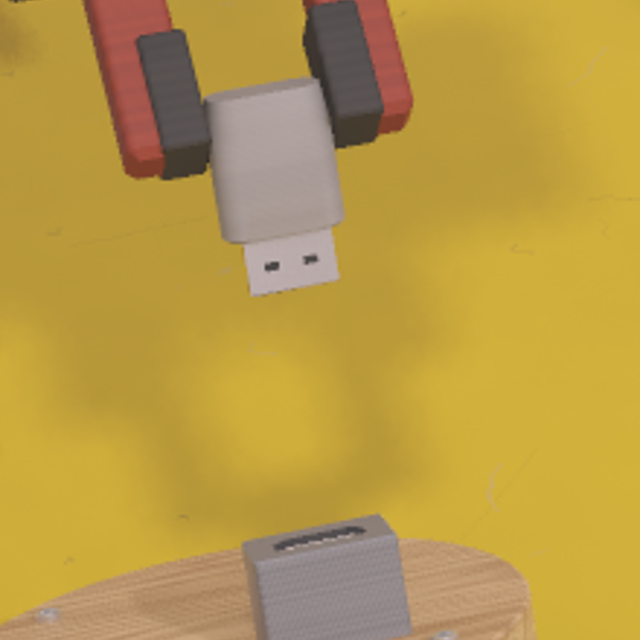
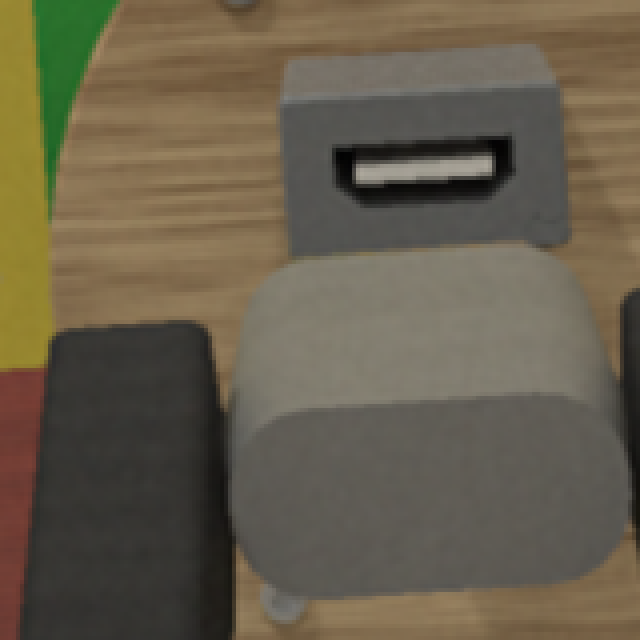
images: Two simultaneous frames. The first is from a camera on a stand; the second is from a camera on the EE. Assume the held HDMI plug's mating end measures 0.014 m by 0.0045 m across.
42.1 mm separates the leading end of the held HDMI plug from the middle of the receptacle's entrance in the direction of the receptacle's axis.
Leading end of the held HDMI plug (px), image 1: (292, 286)
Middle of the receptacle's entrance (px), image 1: (318, 537)
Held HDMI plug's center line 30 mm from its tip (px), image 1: (263, 99)
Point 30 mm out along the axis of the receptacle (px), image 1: (289, 357)
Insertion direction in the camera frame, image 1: [0.12, 0.96, 0.26]
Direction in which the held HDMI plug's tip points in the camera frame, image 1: [0.12, 0.96, 0.26]
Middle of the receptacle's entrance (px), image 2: (424, 172)
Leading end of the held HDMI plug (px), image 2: (411, 284)
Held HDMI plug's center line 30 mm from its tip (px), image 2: (428, 481)
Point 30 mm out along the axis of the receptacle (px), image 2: (438, 281)
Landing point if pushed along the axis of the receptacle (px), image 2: (398, 131)
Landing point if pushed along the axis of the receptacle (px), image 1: (333, 540)
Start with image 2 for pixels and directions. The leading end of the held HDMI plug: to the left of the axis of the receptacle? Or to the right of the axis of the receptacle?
Left
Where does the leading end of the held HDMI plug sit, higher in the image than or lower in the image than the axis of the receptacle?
Higher
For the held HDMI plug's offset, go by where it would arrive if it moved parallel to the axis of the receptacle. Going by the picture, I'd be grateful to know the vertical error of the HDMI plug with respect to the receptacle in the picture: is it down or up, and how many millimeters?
Up, 3.4 mm
